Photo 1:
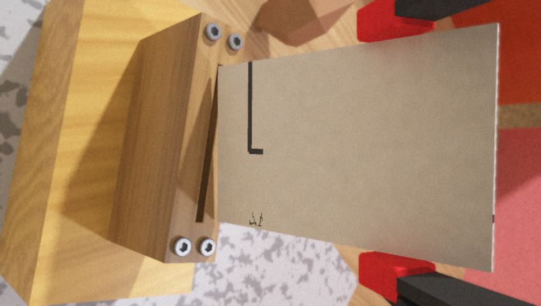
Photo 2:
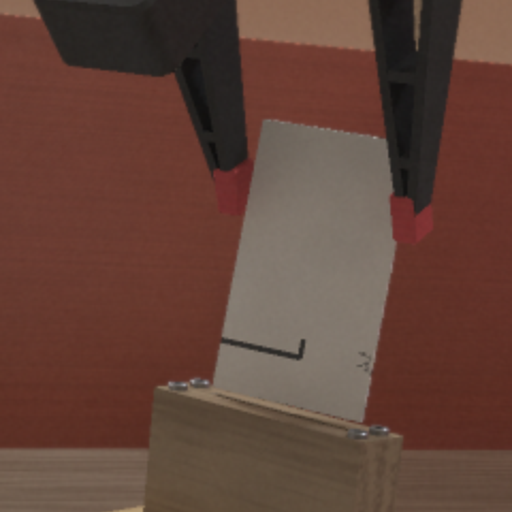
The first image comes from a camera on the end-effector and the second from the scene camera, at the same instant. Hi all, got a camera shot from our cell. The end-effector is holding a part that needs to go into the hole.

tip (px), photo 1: [218, 144]
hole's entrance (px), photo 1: [210, 142]
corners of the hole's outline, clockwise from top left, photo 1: [218, 63], [224, 66], [203, 222], [195, 222]
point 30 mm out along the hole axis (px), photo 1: [269, 140]
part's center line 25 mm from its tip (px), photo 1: [274, 145]
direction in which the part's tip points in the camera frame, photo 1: [-0.78, -0.02, 0.63]
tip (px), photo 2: [285, 404]
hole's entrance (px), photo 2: [279, 411]
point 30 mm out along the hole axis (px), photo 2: [289, 315]
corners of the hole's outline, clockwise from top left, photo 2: [210, 393], [217, 393], [352, 429], [346, 430]
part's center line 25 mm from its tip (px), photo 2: [300, 325]
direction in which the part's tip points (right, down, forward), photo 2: [-0.19, 0.98, -0.01]
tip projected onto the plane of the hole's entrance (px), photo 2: [285, 410]
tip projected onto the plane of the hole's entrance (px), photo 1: [215, 144]

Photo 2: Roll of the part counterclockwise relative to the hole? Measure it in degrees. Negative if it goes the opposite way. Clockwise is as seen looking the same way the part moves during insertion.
10.4

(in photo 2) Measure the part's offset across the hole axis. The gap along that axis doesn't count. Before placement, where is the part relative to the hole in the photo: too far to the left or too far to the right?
It's too far to the right.

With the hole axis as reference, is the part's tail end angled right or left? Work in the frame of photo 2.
right

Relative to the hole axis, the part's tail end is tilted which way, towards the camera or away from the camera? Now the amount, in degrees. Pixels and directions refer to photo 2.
away, 6.1°

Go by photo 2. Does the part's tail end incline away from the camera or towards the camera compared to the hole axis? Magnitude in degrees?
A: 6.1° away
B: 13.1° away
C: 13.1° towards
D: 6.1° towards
A

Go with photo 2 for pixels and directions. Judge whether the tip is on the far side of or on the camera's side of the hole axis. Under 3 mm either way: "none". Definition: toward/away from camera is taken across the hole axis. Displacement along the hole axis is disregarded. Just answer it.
none

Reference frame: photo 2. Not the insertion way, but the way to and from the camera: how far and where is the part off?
1.1 mm too far from the camera
